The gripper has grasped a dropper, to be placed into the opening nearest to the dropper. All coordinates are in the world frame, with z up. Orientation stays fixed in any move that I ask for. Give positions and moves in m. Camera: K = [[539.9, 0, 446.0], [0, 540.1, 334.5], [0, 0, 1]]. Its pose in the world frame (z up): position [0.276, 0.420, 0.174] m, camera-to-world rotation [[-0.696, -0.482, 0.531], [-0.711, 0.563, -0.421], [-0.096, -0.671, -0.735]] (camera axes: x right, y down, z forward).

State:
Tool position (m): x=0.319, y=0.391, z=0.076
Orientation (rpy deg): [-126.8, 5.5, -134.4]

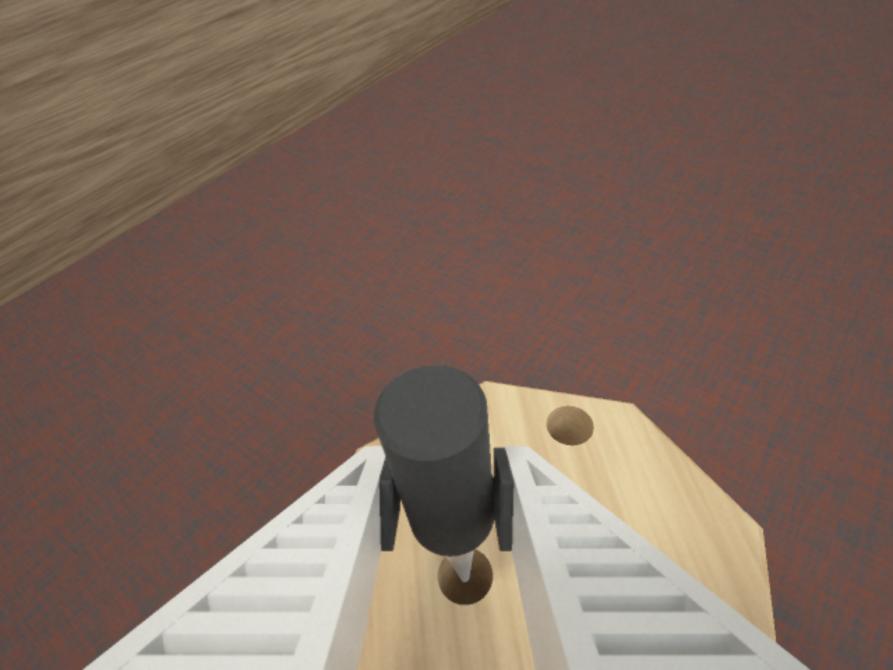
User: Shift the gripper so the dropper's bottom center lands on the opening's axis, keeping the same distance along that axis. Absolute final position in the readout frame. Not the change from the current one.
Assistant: x=0.319, y=0.391, z=0.076
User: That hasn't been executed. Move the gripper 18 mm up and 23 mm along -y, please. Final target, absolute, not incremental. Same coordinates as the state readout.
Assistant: x=0.319, y=0.368, z=0.094
